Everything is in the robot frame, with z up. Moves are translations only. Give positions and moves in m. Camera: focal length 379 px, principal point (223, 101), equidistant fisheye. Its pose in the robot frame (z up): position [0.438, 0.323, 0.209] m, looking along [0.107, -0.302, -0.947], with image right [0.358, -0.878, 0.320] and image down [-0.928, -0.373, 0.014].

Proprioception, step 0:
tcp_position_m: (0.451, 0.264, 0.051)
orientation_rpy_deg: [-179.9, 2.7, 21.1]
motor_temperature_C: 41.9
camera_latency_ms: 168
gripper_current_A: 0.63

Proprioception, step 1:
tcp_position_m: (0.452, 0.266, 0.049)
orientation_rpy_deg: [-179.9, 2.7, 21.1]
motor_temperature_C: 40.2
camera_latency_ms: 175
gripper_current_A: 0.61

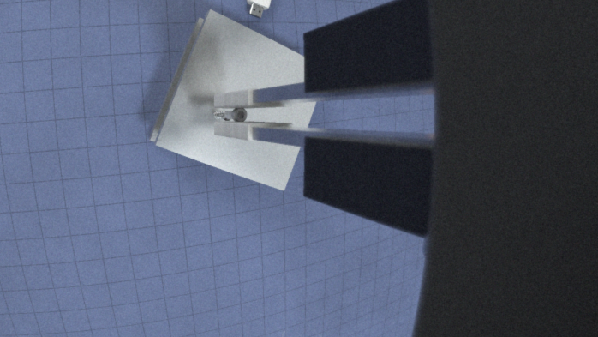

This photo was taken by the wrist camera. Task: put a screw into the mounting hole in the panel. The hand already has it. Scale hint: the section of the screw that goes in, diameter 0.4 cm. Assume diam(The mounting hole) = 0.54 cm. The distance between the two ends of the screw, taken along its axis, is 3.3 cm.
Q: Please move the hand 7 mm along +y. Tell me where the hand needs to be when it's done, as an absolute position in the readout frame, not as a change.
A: (0.452, 0.273, 0.049)
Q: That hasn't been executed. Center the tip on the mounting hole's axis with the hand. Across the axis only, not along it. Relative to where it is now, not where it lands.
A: (0.002, -0.005, 0.000)
